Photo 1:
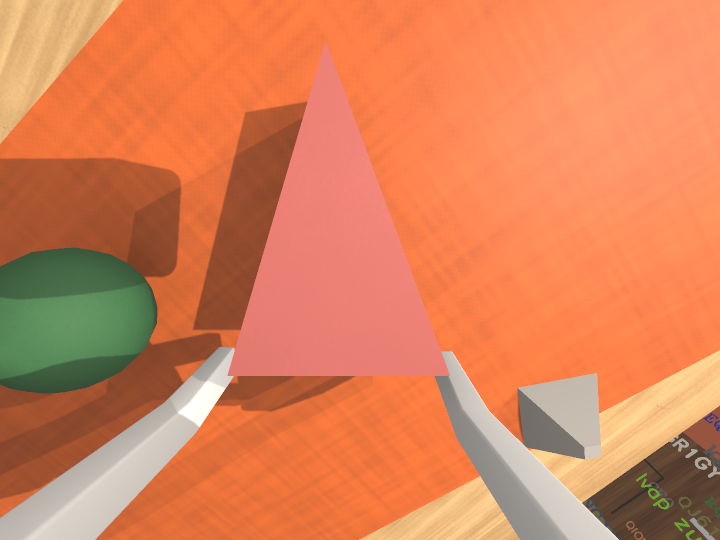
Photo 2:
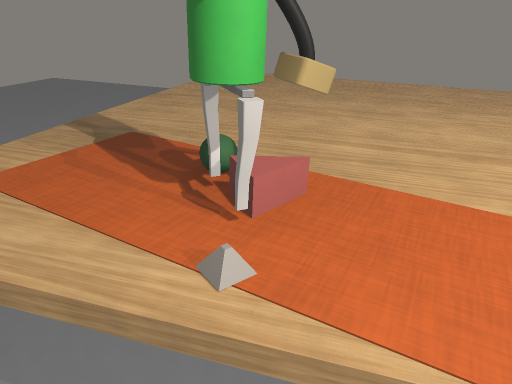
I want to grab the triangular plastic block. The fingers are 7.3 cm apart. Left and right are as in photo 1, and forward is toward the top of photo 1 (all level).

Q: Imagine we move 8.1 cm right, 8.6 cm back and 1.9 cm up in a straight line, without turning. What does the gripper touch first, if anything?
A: Nothing
